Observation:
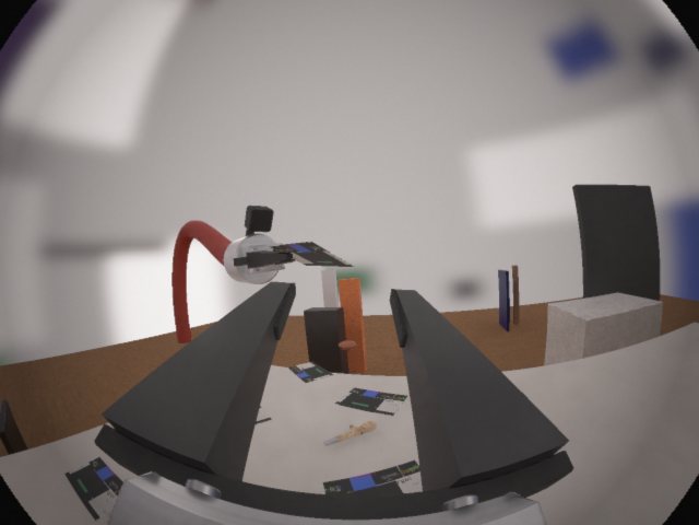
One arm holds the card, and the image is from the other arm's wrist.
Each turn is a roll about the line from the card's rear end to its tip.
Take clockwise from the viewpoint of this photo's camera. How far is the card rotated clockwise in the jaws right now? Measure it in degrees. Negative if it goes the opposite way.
30

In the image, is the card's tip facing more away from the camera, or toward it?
Toward
